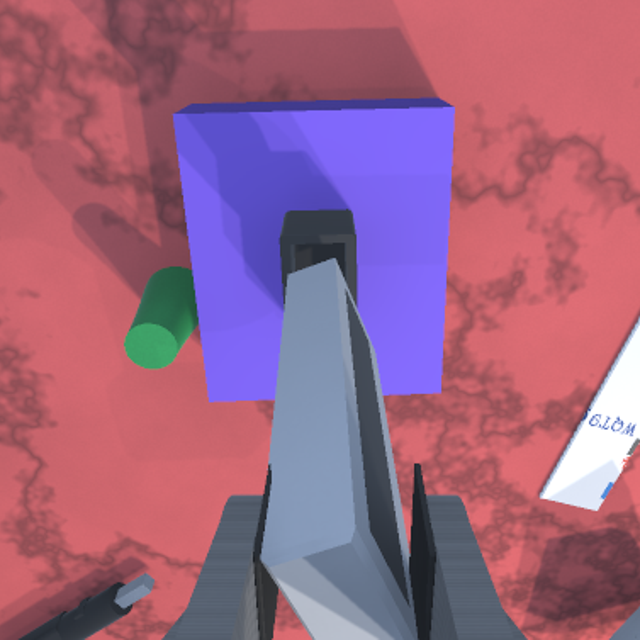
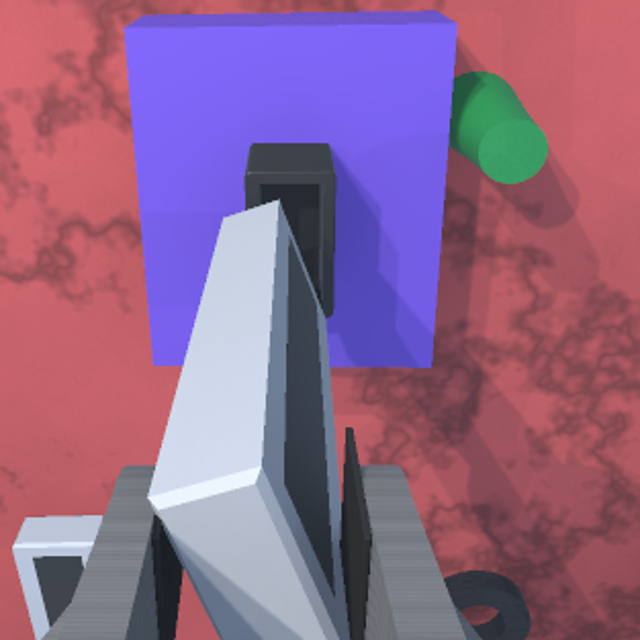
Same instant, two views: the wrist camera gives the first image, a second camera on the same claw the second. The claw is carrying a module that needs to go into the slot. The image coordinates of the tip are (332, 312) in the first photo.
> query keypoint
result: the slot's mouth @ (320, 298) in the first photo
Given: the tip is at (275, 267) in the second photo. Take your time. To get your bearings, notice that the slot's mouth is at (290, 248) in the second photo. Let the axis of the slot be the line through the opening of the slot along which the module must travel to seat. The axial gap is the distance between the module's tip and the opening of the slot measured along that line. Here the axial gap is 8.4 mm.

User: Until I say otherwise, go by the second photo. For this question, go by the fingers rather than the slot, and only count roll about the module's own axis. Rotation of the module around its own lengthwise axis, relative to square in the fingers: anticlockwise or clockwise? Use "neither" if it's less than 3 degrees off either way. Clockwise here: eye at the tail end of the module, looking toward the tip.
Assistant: anticlockwise

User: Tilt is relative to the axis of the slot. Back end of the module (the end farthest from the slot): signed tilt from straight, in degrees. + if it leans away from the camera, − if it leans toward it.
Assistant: -3°

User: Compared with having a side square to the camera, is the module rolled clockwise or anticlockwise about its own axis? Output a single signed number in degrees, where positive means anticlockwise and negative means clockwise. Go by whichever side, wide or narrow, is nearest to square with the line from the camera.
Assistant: +24

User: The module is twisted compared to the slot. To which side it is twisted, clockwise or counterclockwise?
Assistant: Counterclockwise

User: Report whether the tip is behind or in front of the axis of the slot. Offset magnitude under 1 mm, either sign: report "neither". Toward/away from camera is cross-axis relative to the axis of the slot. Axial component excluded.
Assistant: neither

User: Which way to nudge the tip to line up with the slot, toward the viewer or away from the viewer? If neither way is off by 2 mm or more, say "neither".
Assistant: neither
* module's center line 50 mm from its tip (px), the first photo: (341, 467)
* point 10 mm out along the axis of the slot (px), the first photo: (320, 316)
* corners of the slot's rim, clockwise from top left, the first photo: (290, 244), (346, 242), (348, 347), (296, 349)
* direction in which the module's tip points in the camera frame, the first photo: [-0.05, -0.39, 0.92]
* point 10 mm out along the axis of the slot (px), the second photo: (290, 270)
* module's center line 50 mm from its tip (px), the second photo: (265, 430)
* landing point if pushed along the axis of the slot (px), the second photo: (276, 249)
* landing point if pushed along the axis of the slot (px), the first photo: (332, 297)
